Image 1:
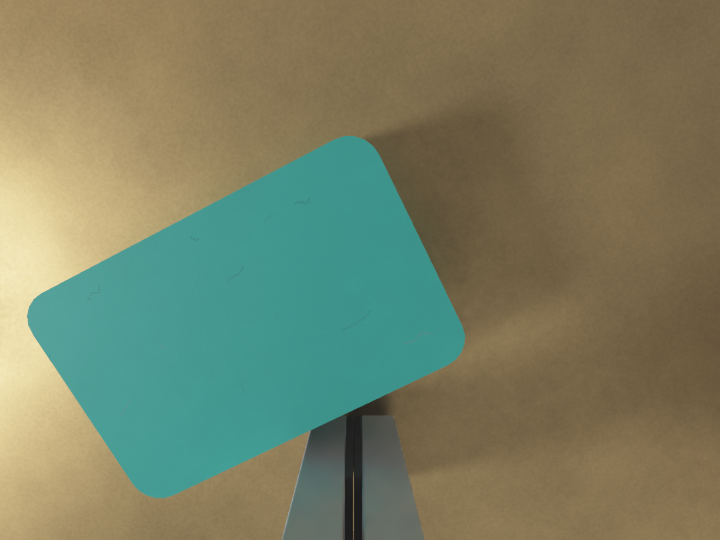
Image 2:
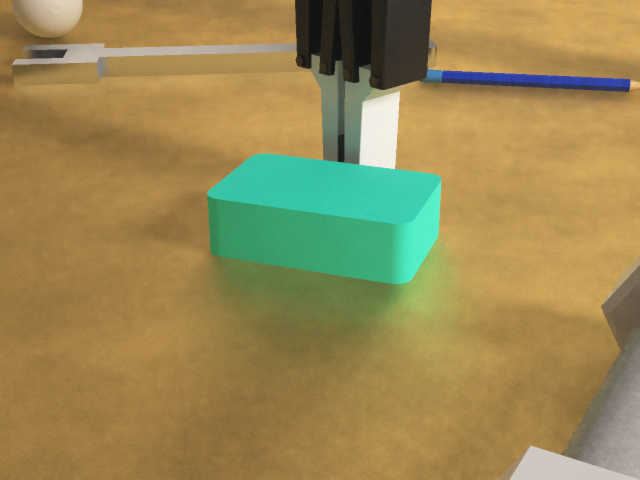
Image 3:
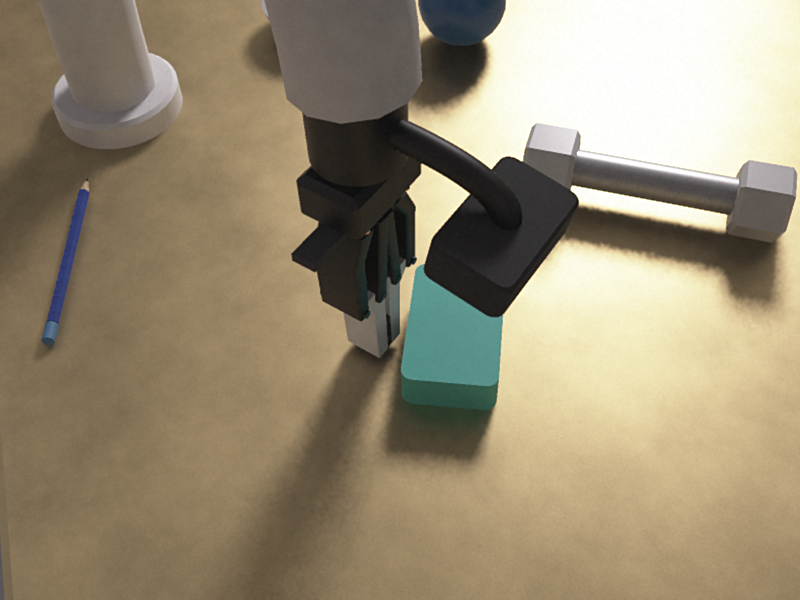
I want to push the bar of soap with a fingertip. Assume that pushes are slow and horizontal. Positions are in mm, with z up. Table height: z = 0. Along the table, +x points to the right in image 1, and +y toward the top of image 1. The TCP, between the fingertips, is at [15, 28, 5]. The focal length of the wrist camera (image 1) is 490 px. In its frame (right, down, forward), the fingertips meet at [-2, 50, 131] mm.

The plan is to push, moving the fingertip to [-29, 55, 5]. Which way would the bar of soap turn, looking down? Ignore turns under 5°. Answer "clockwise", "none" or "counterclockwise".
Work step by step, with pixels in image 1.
The push goes from [353, 454] to [180, 359].
In image 1, it goes mostly left.
The center of mass is at [258, 314]. Projected to the push's height, it's at [264, 306].
The push's line passes below the center of mass.
Pushing left, below the center of mass, turns it clockwise.
Answer: clockwise
